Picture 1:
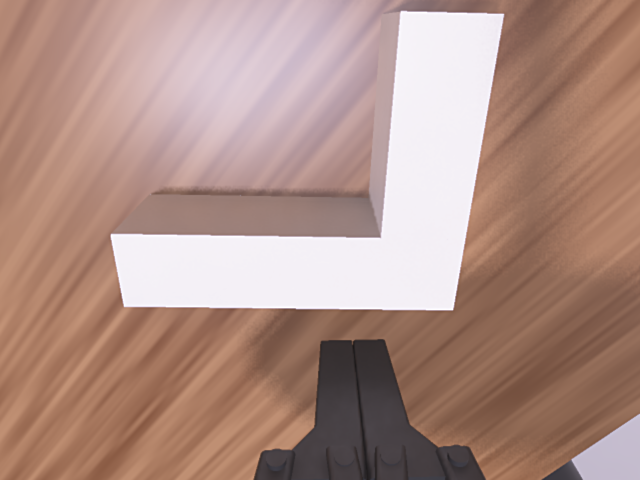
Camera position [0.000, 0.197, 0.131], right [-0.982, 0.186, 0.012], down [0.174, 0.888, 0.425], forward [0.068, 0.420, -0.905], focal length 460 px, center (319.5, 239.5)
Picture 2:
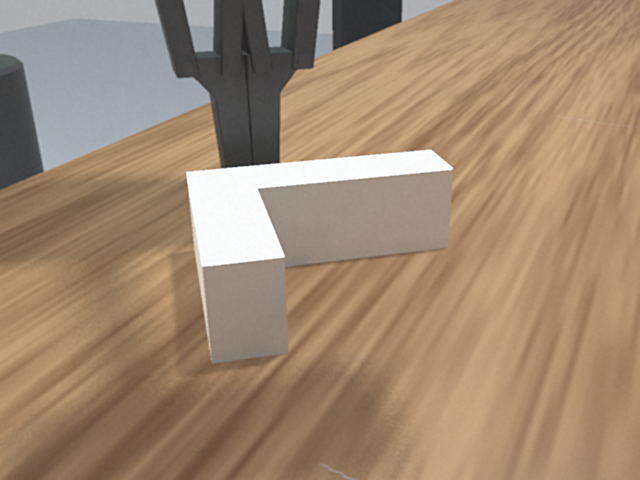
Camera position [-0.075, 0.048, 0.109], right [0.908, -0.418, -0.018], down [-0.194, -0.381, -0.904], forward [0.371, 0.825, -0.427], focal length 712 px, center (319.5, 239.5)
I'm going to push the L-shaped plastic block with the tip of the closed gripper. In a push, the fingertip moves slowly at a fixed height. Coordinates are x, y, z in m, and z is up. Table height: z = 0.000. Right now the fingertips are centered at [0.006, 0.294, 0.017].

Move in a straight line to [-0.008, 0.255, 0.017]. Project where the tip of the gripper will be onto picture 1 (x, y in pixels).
[381, 246]

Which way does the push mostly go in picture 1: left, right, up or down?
up

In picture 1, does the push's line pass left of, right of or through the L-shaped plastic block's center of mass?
Right of it

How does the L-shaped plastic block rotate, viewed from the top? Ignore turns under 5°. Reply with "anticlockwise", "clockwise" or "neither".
anticlockwise
